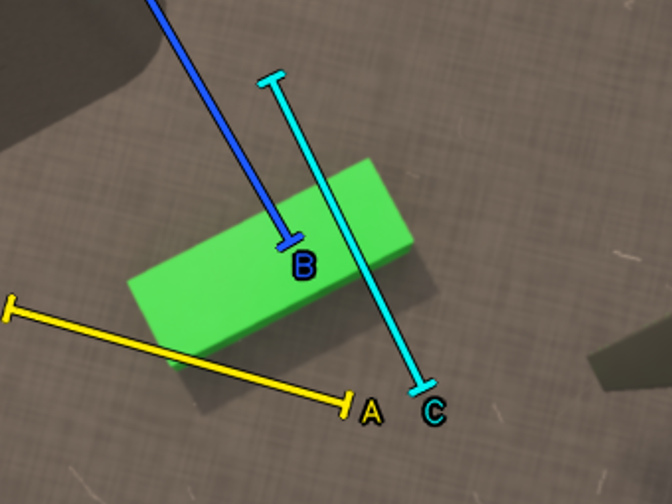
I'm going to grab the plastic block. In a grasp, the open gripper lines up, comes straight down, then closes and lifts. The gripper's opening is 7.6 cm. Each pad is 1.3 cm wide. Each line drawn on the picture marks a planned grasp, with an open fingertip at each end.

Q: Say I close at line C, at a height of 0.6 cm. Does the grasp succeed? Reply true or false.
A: true
